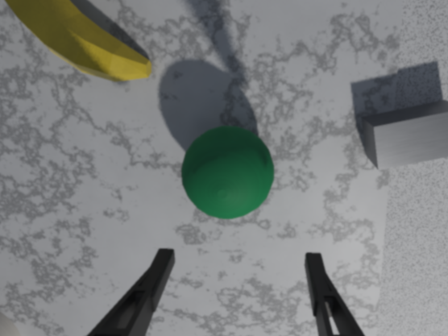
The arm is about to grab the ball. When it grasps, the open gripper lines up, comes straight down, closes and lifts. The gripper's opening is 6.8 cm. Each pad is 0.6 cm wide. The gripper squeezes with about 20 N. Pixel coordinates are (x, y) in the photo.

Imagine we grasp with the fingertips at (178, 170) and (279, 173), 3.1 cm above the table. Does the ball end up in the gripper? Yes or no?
Yes
